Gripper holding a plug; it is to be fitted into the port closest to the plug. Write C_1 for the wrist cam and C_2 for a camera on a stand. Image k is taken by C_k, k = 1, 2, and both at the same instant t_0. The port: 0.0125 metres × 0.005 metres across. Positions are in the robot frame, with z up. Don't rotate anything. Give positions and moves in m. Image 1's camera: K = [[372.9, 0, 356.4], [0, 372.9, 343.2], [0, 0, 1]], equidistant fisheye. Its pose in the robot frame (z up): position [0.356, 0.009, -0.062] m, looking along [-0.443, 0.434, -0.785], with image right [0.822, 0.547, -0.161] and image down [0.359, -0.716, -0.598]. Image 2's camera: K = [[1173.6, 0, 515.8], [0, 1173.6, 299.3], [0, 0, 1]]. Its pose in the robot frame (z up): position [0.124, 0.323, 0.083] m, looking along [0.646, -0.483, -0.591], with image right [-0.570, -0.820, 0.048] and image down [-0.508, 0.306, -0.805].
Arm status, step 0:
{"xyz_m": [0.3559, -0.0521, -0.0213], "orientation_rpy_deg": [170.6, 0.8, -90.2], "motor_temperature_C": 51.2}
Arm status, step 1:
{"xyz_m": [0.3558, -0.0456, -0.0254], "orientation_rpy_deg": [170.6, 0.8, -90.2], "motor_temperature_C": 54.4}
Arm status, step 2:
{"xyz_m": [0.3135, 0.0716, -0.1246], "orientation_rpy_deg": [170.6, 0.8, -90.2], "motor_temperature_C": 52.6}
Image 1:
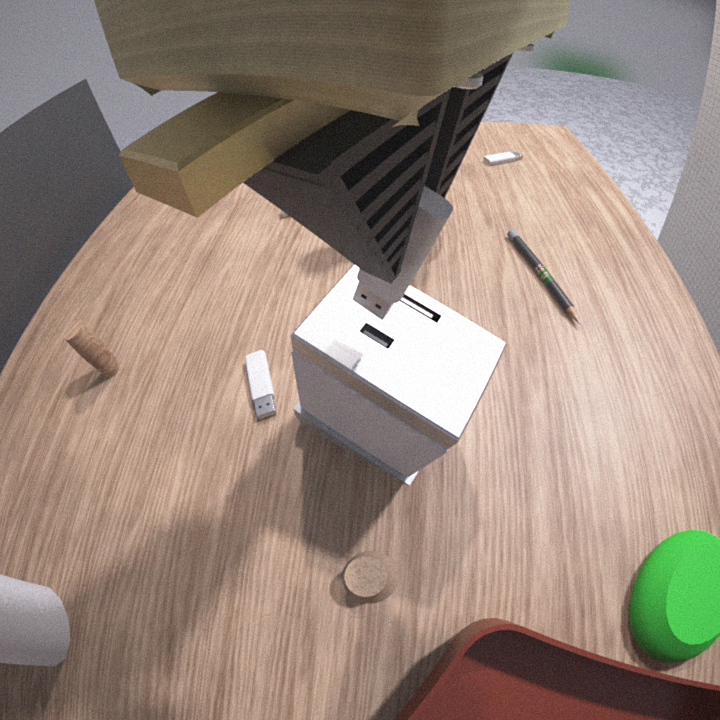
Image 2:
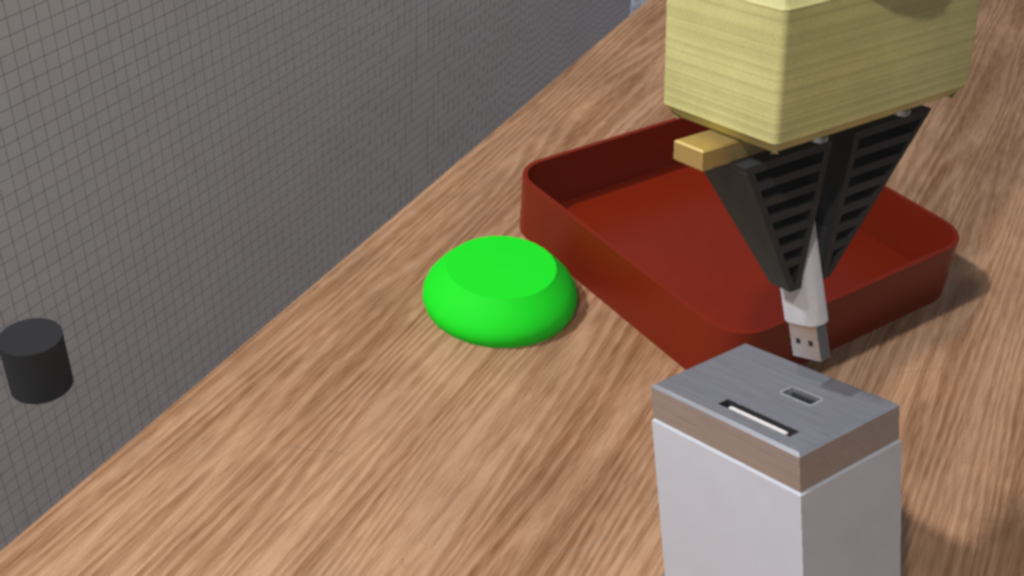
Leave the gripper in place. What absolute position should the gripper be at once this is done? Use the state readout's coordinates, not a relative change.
[0.3135, 0.0716, -0.1246]
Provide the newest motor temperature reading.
52.6 C
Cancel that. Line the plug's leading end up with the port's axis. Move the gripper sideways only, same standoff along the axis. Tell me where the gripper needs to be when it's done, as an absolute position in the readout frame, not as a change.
[0.3177, 0.0722, -0.1259]
